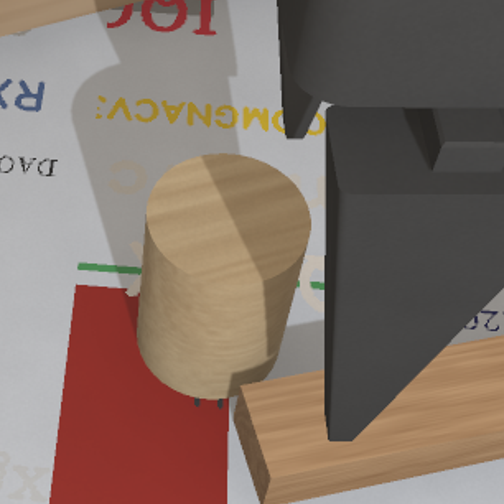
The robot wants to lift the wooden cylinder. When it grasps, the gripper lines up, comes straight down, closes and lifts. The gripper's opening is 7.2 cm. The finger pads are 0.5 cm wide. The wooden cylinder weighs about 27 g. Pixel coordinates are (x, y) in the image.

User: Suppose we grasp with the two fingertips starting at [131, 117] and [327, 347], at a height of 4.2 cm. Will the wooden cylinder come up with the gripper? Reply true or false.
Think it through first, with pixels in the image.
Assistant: Way in: clear.
The fingers overlap it by 0.6 cm from their tips.
Width at the pads: 3.4 cm
Once gripped, the pads press on it head-on.
Weight: about 27 g
Center of mass: [217, 280], 0.1 cm horizontally from the middle of where it's gripped
The pads can hold that.
Answer: true
